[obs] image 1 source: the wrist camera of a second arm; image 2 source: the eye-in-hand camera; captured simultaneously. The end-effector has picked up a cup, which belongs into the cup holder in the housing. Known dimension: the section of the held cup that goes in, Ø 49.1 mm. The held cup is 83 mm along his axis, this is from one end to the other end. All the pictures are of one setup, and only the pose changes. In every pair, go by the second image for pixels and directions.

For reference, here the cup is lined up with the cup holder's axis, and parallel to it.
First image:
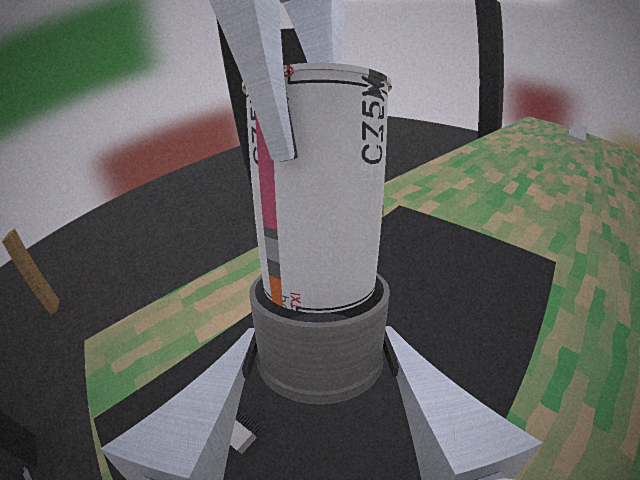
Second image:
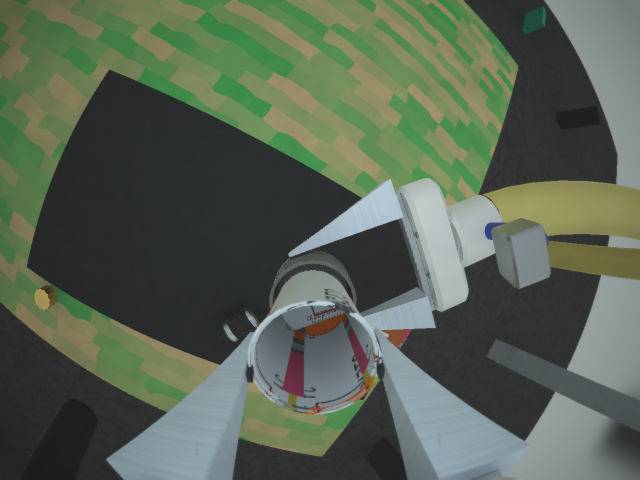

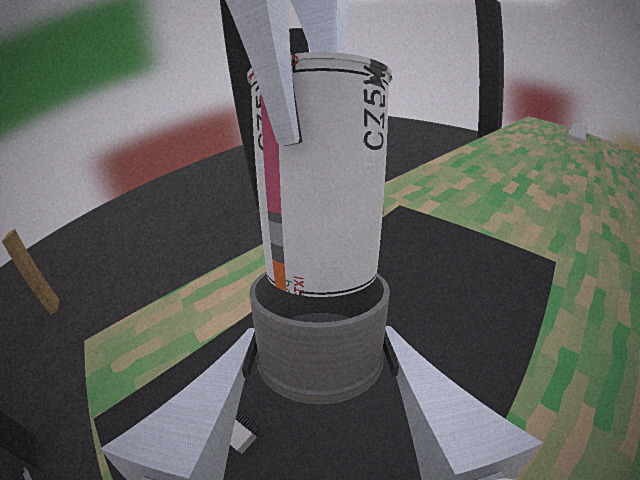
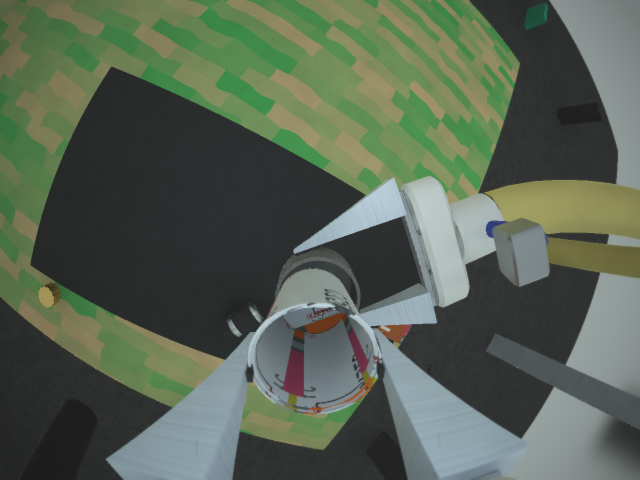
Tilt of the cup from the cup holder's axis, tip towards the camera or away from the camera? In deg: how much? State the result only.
0°

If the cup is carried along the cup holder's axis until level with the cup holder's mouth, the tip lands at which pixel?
(312, 299)
